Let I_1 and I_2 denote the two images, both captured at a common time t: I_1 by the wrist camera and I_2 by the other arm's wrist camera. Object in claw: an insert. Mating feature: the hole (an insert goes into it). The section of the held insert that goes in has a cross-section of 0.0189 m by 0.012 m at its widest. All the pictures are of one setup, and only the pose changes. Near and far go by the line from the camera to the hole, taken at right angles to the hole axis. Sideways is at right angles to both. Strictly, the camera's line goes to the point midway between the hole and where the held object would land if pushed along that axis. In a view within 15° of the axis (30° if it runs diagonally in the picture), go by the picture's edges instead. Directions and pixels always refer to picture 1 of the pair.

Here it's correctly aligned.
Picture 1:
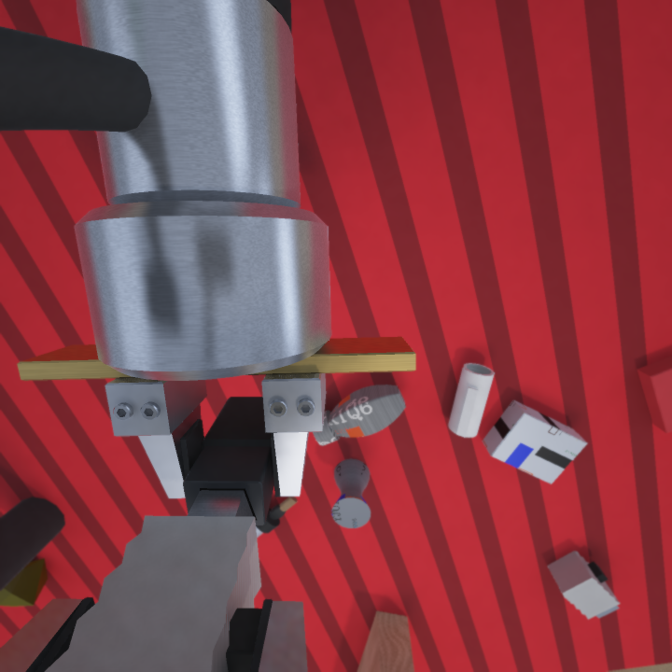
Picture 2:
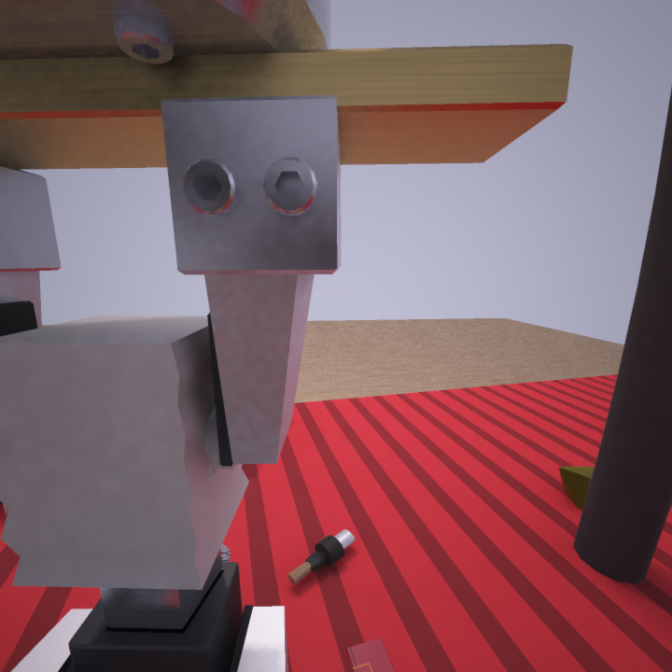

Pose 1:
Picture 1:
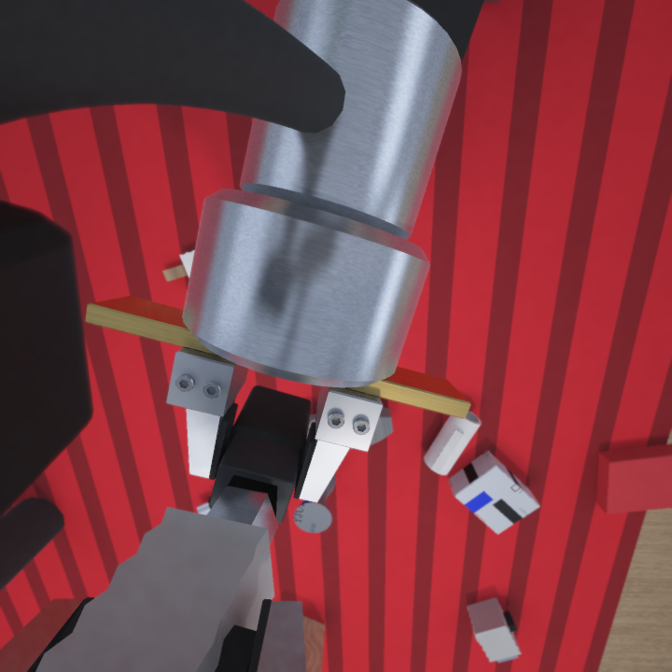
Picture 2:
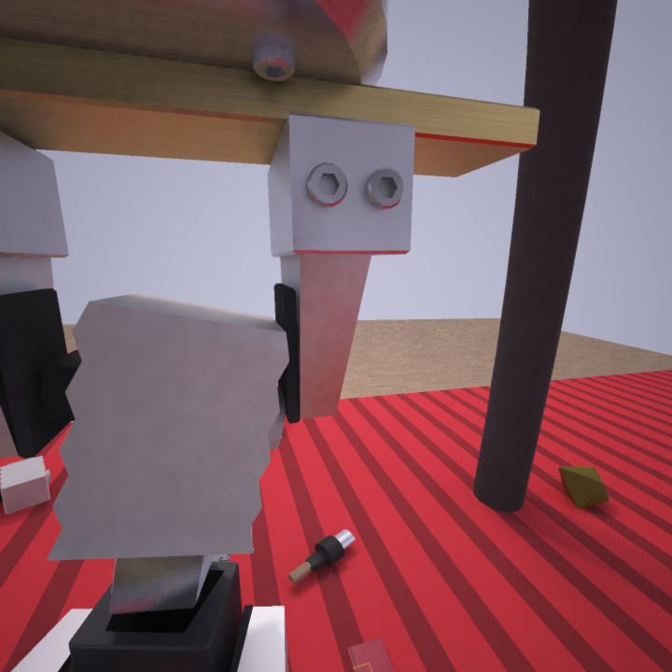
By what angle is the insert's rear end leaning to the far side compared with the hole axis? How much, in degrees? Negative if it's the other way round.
6

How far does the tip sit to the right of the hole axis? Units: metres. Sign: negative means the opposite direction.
0.0002

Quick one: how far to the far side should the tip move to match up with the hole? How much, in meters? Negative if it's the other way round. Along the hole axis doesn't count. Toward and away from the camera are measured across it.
-0.0001

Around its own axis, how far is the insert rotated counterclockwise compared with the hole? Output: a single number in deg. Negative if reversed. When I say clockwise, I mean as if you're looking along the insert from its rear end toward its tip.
17

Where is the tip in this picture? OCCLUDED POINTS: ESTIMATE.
(249, 504)

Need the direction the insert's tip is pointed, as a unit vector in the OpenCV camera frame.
[0.23, -0.35, 0.91]

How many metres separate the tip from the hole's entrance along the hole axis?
0.0032 m

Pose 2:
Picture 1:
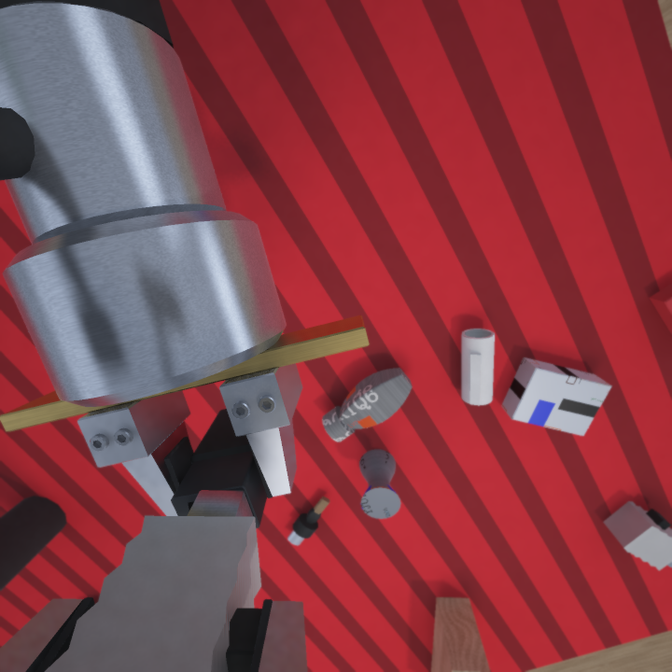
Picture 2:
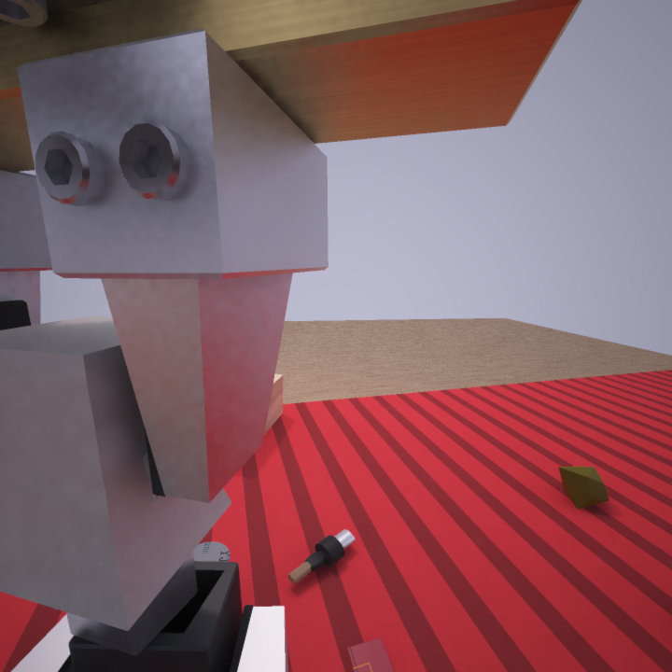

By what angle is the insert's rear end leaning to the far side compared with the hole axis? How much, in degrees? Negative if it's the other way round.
0

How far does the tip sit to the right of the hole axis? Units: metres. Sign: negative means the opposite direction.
0.0015

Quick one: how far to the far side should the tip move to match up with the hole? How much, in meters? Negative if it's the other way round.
0.0049

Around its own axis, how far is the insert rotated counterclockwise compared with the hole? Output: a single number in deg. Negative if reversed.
-13

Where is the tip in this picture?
(224, 505)

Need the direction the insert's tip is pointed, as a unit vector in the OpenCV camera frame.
[0.01, -0.33, 0.95]

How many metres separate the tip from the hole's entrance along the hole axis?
0.0002 m

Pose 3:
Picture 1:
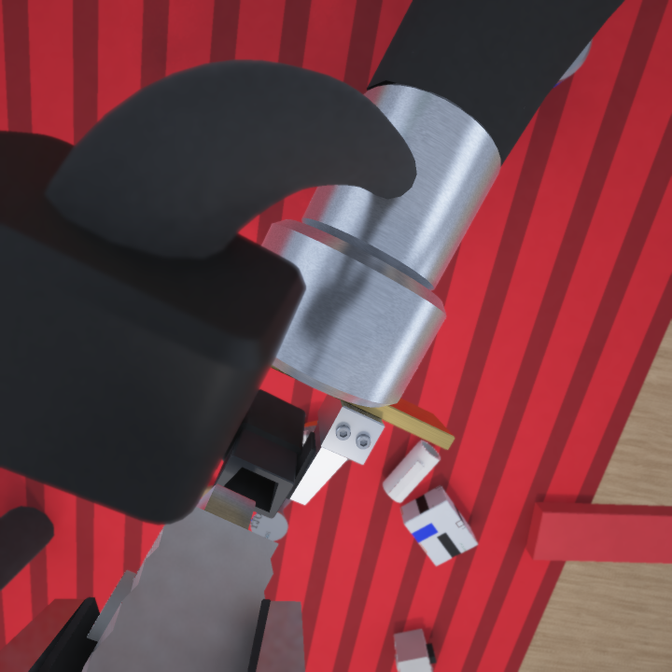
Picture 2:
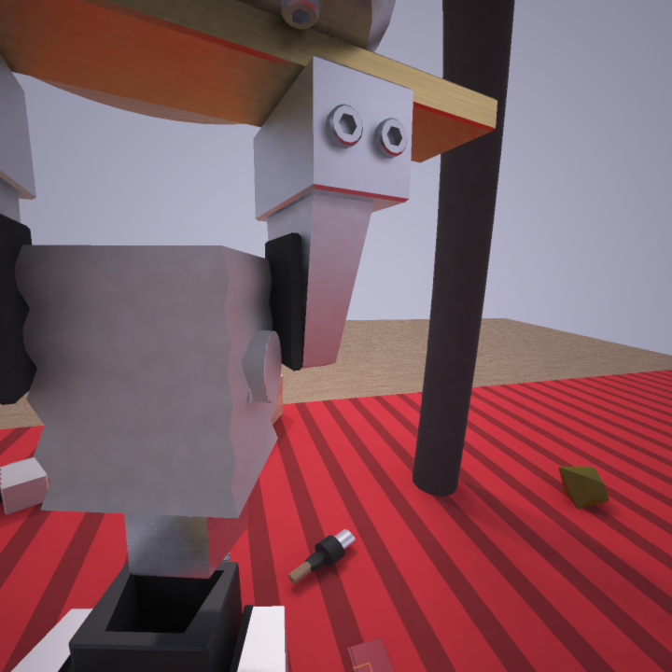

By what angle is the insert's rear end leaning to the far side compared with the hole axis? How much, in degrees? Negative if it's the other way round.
4

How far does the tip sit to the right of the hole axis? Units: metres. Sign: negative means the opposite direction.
-0.0059

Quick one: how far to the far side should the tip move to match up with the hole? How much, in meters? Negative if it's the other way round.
0.0020

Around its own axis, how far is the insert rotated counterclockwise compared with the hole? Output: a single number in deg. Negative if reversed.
-1

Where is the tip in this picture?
(228, 505)

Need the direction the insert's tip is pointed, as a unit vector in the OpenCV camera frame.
[0.01, -0.33, 0.95]

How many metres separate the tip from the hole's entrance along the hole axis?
0.0116 m

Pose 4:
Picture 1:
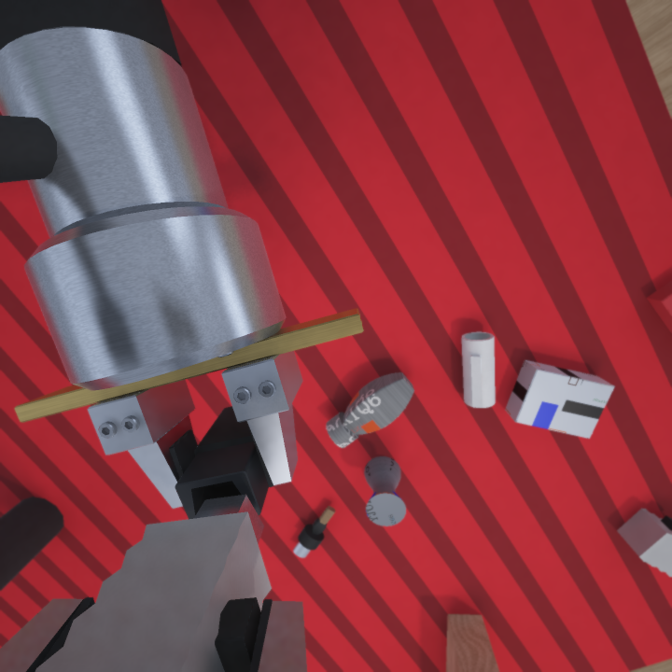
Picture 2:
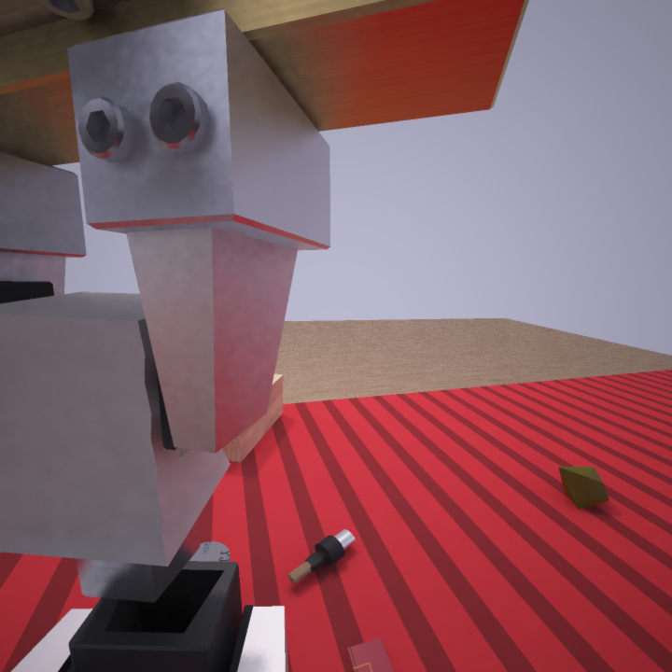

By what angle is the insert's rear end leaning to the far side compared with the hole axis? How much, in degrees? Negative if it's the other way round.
0

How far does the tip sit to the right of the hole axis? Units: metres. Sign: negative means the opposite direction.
0.0054

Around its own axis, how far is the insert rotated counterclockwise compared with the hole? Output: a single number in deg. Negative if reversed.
-2

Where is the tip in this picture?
(231, 512)

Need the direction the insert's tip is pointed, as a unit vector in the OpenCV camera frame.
[0.06, -0.25, 0.97]

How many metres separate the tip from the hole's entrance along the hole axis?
0.0039 m

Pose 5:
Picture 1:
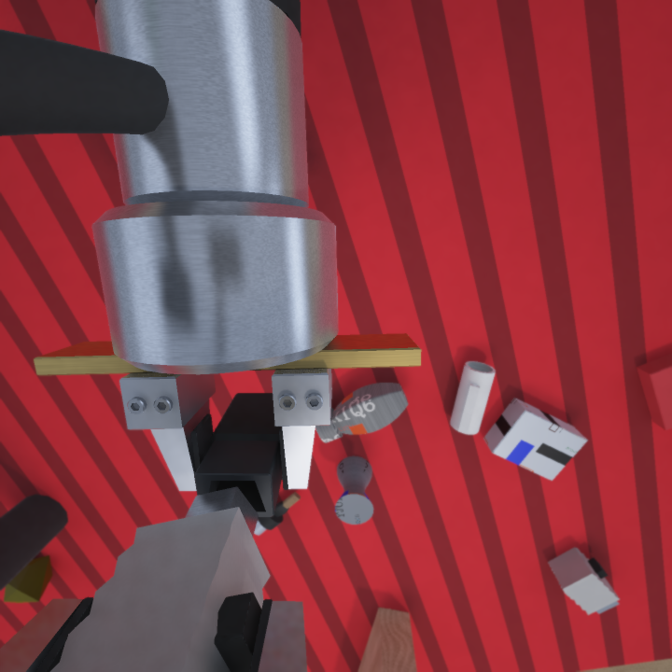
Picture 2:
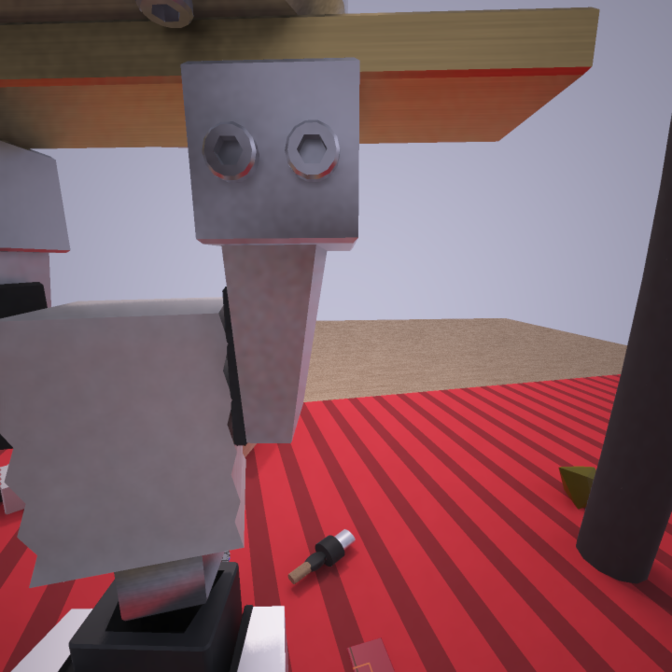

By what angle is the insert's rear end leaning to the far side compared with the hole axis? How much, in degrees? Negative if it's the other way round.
0

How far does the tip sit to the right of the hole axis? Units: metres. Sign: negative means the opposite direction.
-0.0021

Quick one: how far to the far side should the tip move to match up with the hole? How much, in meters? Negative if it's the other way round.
-0.0010

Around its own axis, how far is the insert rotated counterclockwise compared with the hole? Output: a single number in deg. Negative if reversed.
15

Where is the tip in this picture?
(224, 505)

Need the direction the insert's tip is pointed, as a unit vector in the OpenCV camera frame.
[0.01, -0.33, 0.95]

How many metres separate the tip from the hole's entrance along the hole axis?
0.0034 m
